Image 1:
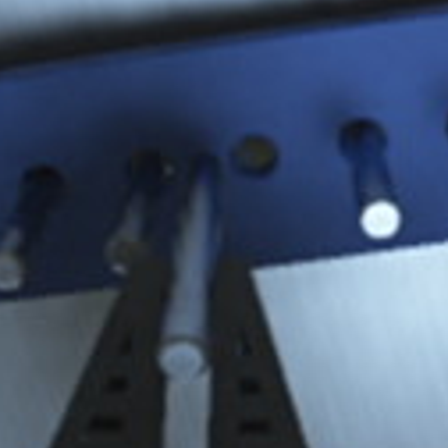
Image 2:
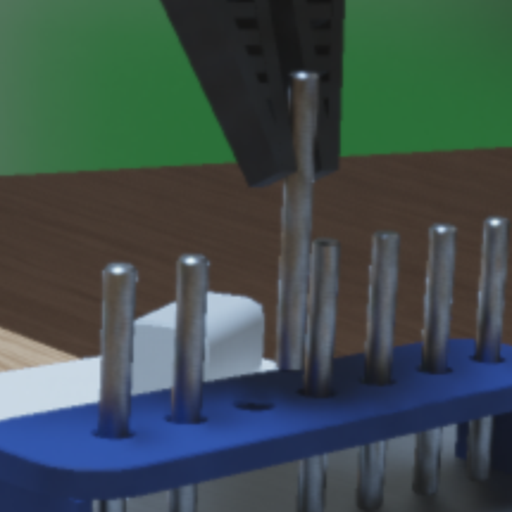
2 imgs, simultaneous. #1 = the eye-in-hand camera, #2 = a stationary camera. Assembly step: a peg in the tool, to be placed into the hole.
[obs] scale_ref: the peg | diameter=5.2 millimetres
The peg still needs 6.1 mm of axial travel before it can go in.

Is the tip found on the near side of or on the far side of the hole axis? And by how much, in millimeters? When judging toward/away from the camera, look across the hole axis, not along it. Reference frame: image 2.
3 mm to the far side
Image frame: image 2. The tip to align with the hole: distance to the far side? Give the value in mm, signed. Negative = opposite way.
-3
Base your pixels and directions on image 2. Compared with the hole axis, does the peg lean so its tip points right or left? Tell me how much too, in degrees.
0°
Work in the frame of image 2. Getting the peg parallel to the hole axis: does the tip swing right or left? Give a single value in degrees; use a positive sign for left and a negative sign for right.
0
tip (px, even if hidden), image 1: (205, 168)
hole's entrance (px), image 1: (255, 157)
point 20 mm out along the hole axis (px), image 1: (253, 209)
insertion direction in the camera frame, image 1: [0.02, -0.35, 0.94]
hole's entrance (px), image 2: (253, 405)
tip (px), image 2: (289, 369)
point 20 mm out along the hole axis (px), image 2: (259, 298)
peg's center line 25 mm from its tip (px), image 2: (296, 236)
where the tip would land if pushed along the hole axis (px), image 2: (287, 401)
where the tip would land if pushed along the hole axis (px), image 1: (207, 153)
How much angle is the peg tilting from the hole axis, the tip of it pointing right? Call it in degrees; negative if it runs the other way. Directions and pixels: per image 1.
0
